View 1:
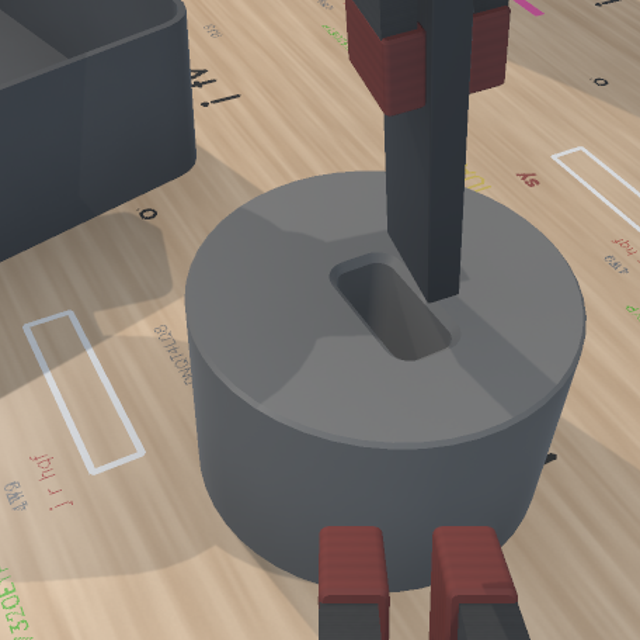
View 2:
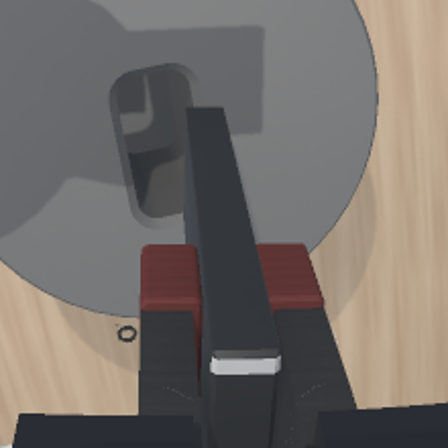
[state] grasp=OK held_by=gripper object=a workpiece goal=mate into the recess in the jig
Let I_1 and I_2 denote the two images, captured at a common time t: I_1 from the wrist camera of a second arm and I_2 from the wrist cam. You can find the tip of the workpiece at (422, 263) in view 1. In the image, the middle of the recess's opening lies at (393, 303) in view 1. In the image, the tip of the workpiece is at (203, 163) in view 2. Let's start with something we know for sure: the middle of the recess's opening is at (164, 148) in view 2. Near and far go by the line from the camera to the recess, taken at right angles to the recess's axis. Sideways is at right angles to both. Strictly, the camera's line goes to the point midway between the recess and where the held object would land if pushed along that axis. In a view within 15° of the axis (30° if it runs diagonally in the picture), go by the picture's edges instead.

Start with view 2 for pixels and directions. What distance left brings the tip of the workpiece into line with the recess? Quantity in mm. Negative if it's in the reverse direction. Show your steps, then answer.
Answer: Tip at (203, 163), recess at (164, 148)
Gap along the axis ≈ 10.2 mm
Pushed straight in, it lands at (193, 146)
Its miss has a component of 26.9 px right
Scale that way ≈ 4.97 px/mm
Offset = 26.9 / 4.97 = 5.4 mm
Final answer: +5.4
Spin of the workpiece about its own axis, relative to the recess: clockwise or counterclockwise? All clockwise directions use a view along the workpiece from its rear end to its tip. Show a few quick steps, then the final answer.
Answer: Across its tip, its midline runs from (186, 163) to (219, 163)
Matched to the recess, that would run from (186, 166) to (219, 160)
So it's rolled about 10° clockwise
Final answer: Clockwise
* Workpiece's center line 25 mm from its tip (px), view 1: (422, 175)
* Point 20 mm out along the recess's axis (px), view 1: (402, 234)
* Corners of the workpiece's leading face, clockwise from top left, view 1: (389, 234), (415, 226), (456, 294), (429, 303)
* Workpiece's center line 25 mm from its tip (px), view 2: (211, 221)
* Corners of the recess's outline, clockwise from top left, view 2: (113, 83), (188, 67), (212, 209), (142, 225)
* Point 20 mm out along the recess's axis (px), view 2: (181, 185)
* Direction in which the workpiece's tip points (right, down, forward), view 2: [0.00, -0.29, 0.96]
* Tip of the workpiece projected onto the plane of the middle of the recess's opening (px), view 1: (417, 297)
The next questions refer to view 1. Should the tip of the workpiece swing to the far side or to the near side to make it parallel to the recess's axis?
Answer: Near side
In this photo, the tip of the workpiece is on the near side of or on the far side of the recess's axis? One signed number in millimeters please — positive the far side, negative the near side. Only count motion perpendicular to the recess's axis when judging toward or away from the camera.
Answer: +3.0
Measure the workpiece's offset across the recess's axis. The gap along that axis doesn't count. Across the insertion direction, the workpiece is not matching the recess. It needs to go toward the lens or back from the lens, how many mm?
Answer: Toward the lens, 3.0 mm.
